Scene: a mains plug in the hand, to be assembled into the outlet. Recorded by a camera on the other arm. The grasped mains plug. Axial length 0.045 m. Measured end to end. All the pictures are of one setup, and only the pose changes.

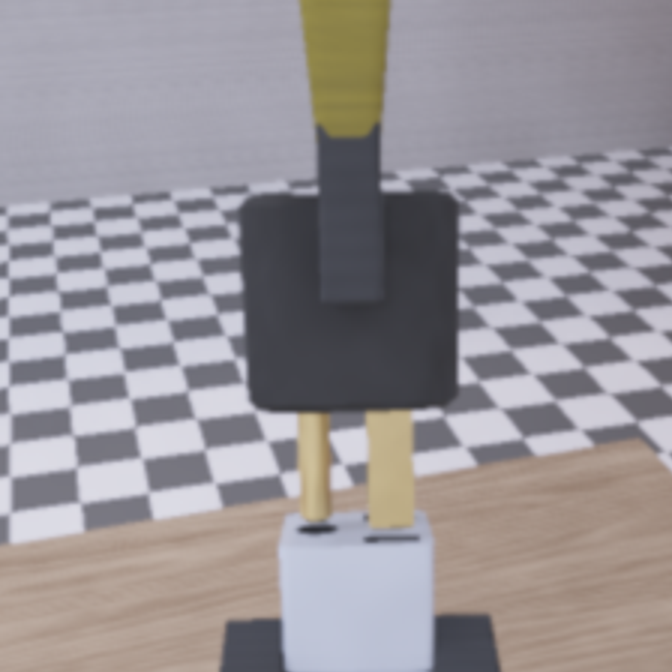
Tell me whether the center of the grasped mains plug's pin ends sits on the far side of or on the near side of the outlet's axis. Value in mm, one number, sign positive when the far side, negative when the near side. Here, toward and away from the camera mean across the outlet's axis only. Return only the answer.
0.0

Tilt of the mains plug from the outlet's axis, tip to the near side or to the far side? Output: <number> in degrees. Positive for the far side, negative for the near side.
0

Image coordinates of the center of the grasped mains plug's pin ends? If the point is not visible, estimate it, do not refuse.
(355, 518)

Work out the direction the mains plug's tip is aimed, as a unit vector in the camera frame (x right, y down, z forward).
[0.03, 0.95, 0.30]

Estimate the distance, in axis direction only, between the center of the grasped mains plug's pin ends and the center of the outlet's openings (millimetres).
1.6 mm

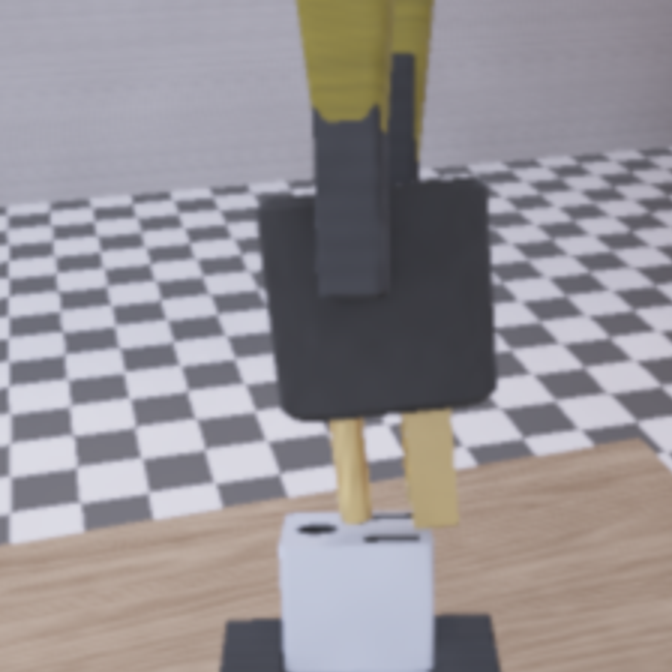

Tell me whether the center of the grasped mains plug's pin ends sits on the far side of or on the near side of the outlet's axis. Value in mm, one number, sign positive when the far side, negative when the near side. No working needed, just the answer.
-4.2

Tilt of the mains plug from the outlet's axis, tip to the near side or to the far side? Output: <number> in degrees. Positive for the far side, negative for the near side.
3

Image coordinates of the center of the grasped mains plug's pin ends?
(397, 517)

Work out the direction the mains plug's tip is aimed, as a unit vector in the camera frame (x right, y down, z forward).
[0.10, 0.93, 0.35]

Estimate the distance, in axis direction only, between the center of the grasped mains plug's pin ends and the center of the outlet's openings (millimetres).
2.7 mm

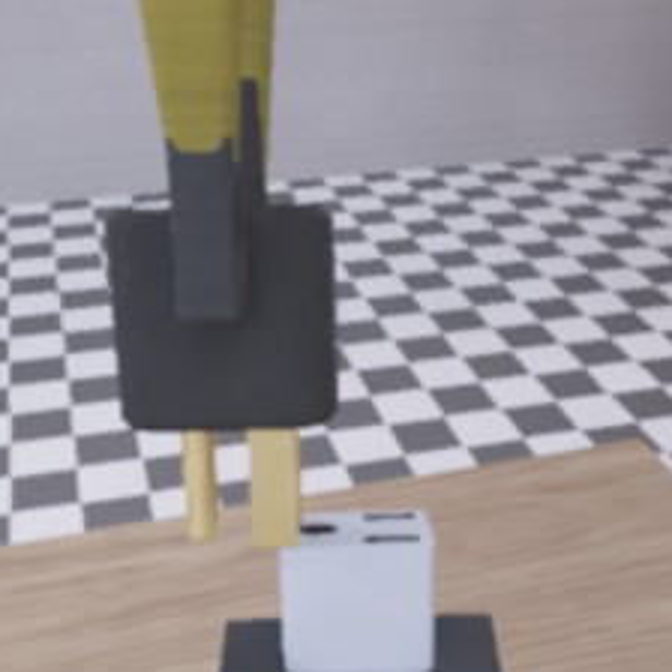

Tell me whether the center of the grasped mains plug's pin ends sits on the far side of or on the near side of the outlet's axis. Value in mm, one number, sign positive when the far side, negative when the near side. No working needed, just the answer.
-3.1

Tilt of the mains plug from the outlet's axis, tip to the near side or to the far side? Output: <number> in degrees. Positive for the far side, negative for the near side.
0

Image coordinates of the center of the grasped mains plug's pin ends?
(244, 537)

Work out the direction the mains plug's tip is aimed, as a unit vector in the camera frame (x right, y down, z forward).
[0.03, 0.95, 0.30]

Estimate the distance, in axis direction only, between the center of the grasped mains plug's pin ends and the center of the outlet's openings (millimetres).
0.1 mm
